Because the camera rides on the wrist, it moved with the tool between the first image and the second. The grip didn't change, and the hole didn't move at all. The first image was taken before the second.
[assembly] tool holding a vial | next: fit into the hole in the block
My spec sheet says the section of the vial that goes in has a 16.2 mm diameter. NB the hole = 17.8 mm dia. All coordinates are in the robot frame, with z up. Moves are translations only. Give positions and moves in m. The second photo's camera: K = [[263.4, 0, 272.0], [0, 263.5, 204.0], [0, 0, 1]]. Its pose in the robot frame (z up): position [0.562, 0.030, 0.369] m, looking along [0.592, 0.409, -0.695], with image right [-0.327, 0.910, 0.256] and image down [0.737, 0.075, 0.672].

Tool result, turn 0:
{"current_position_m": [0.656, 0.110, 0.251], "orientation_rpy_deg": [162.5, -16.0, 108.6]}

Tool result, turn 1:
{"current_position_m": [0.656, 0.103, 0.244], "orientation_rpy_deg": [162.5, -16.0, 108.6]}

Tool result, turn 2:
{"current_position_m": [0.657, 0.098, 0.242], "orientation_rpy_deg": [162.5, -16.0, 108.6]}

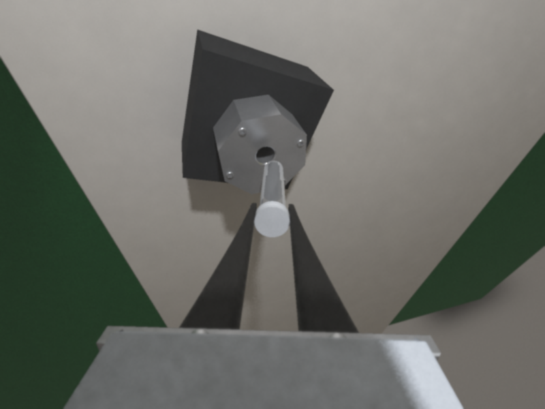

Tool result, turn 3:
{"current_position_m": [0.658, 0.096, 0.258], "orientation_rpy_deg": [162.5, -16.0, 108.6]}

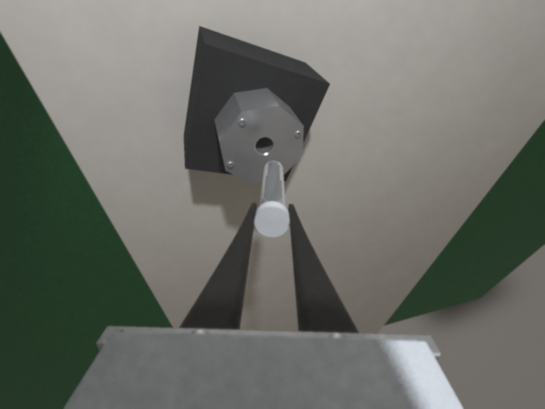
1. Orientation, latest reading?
[162.5, -16.0, 108.6]
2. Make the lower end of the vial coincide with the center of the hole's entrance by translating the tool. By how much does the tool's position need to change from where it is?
[0.000, 0.001, -0.038]
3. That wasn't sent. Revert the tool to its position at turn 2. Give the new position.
[0.657, 0.098, 0.242]
